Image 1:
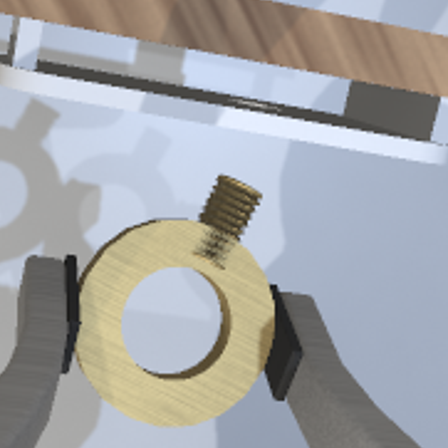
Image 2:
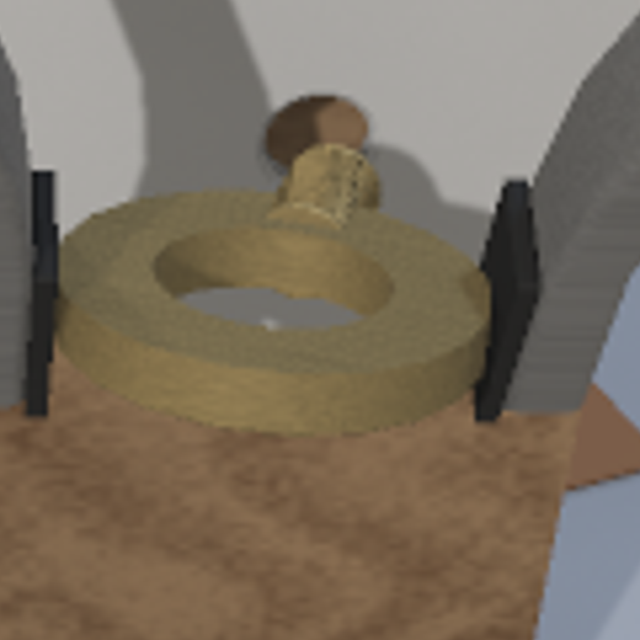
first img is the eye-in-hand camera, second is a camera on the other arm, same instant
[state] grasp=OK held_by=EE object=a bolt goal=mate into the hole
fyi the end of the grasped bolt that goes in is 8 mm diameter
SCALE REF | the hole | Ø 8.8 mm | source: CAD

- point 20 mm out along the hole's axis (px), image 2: (345, 290)
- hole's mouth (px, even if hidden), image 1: (249, 121)
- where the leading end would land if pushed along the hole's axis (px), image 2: (321, 122)

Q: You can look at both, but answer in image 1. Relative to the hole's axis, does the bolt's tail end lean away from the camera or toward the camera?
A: toward

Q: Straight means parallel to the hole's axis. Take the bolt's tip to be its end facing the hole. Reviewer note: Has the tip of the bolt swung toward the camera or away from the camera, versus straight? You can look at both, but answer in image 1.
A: The tip has swung 17° away from the camera.

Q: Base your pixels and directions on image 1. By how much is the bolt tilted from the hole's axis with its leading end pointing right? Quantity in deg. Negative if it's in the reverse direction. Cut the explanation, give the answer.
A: 14

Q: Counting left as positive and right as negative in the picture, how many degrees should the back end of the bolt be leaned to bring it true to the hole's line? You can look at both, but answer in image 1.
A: -14°
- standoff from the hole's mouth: 9.9 mm
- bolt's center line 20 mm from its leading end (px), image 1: (183, 300)
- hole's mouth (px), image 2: (318, 146)
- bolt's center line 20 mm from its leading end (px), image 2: (280, 287)

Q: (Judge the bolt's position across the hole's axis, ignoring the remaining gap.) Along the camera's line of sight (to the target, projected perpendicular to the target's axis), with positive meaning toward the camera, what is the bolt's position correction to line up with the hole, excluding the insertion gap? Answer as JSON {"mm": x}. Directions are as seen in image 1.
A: {"mm": -2.2}

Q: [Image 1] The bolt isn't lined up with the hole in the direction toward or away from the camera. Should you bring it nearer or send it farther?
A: Farther
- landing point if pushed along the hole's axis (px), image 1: (254, 123)
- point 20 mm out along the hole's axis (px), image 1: (223, 243)
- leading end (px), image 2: (334, 190)
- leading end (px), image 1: (240, 185)
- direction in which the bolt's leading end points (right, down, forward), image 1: [0.46, -0.89, 0.08]

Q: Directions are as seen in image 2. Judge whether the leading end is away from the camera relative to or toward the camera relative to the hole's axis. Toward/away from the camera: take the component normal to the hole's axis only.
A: toward

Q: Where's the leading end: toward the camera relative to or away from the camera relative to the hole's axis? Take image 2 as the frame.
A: toward
